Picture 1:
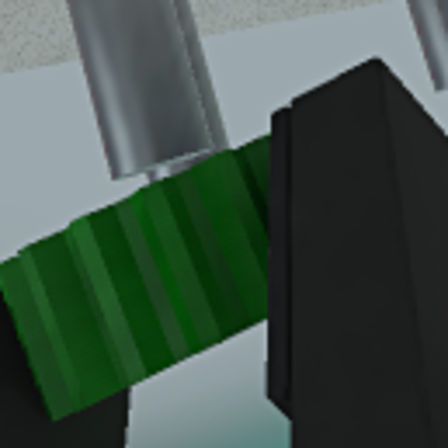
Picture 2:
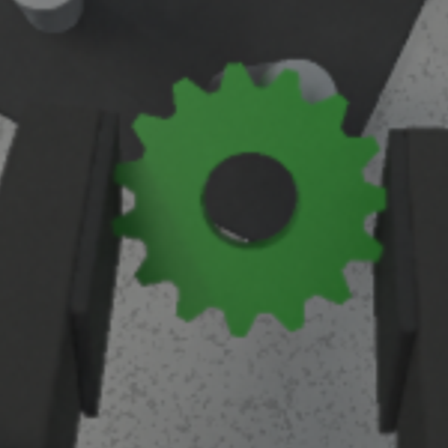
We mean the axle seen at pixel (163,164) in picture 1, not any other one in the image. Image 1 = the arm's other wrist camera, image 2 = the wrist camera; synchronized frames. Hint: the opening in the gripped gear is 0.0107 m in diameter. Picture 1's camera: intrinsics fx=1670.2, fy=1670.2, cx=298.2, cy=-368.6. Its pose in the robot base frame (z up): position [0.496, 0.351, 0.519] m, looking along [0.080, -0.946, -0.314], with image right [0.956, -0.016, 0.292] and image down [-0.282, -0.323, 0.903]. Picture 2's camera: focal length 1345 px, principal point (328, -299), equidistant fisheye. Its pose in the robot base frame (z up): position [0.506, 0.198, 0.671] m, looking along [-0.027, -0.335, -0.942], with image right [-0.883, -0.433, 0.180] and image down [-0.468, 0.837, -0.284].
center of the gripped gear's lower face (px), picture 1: (159, 193)
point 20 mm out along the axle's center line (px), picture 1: (222, 388)
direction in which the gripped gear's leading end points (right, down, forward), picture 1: [-0.41, -0.85, 0.32]
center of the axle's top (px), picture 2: (296, 100)
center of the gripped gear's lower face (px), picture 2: (250, 196)
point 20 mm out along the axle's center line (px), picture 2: (326, 100)
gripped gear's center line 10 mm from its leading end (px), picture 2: (250, 199)
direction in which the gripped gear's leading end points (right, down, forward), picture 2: [-0.06, 0.32, 0.94]
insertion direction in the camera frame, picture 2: [-0.18, 0.28, 0.94]
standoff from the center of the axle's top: 2.8 mm
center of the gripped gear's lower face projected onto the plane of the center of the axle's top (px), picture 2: (247, 194)
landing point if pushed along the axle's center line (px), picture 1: (150, 160)

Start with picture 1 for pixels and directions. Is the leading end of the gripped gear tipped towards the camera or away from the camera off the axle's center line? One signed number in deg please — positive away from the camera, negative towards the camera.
1.9

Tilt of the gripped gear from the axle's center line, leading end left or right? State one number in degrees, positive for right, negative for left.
-7.2

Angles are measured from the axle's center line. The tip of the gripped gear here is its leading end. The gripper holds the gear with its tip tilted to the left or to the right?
The tip is tilted to the left.

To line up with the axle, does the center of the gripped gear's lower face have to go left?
no

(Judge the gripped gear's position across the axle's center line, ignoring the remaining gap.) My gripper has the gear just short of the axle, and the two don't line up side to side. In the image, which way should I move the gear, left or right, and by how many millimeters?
Right, 1.0 mm

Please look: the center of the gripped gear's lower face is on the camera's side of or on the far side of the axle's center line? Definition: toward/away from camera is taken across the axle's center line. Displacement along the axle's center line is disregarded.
camera's side

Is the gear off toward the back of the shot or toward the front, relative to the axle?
Toward the front

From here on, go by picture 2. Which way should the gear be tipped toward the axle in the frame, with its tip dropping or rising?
rising

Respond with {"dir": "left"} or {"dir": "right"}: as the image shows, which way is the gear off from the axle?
{"dir": "left"}
